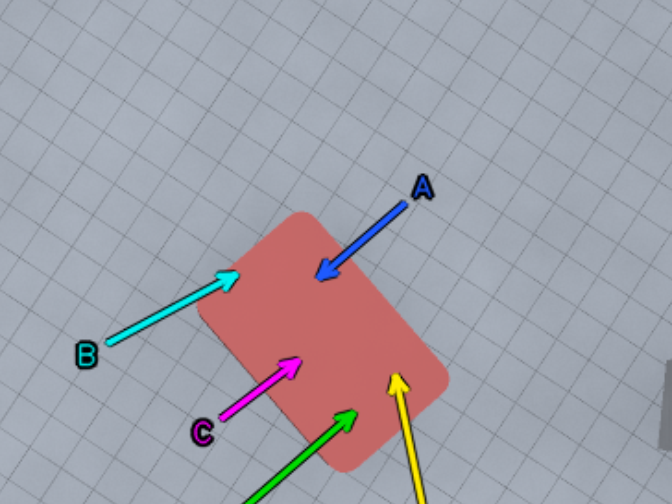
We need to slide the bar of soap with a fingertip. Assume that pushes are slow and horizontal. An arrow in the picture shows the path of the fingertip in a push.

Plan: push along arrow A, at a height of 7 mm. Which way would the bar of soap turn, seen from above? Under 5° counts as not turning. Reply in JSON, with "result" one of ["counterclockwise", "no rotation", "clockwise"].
{"result": "counterclockwise"}
